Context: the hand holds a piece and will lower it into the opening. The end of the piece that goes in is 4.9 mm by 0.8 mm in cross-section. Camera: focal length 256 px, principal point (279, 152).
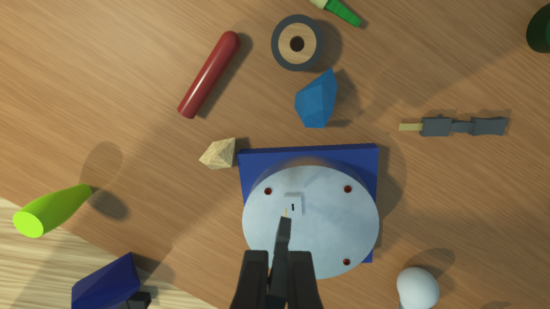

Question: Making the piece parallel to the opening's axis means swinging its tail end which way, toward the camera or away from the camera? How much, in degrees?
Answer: 0°

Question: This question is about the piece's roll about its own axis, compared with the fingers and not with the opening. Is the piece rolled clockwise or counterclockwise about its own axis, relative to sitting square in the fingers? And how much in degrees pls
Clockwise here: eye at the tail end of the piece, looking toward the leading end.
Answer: Hard to tell from this view: probably between 44° clockwise and 7° clockwise. A closer look or another angle would help.

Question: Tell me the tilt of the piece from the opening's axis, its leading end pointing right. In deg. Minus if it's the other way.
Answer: 0

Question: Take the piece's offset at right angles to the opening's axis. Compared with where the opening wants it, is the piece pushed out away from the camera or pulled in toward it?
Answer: Pulled in

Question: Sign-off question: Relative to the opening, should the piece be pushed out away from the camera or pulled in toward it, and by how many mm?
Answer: Out away from the camera, 5 mm
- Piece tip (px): (285, 210)

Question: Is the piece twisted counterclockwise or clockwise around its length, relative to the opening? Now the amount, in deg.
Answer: Unclear from this view: probably between 47° clockwise and 10° clockwise. I'd look again from closer, or from another side.
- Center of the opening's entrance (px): (292, 207)
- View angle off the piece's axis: 33°
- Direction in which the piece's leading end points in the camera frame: [0.09, -0.35, 0.93]
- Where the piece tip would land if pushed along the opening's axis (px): (286, 200)
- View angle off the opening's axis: 33°

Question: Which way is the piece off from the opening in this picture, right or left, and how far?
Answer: Left, 5 mm

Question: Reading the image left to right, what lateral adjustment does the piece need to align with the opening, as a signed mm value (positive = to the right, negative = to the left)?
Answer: +5 mm
